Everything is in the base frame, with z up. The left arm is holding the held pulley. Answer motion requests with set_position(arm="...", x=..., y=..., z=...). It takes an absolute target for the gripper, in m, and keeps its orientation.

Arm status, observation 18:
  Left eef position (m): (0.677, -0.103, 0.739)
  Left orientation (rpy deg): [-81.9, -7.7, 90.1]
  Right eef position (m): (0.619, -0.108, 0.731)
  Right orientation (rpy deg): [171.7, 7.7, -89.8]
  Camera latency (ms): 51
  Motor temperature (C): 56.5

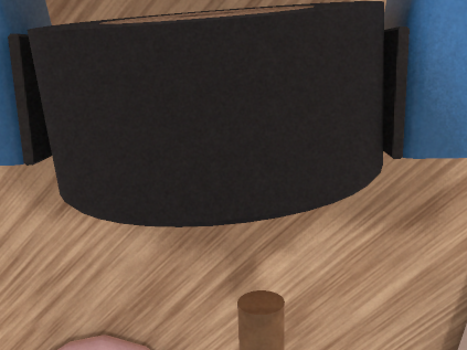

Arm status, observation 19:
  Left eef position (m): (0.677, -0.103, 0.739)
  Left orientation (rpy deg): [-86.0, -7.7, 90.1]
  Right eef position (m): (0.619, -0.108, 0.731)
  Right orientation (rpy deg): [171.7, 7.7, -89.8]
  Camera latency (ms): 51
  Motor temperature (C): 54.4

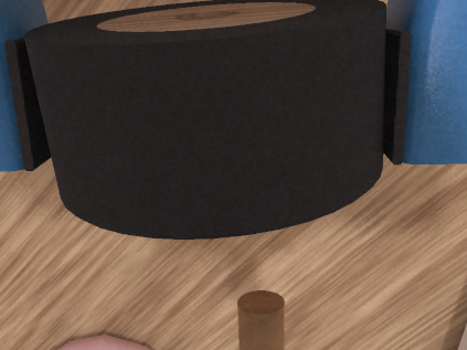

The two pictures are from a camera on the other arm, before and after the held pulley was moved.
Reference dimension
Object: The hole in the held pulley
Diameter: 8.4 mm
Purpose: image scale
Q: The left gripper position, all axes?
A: (0.677, -0.103, 0.739)
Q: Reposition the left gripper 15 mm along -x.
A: set_position(arm="left", x=0.662, y=-0.103, z=0.739)
